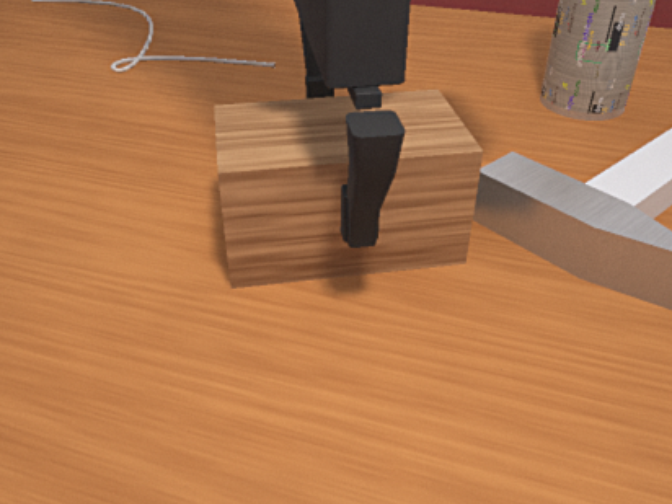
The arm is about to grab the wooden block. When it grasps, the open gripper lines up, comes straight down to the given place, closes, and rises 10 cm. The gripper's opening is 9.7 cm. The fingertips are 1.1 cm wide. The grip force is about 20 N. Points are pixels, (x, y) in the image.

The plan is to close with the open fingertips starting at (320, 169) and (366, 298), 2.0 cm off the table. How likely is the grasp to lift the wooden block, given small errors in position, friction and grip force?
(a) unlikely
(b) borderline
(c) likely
b
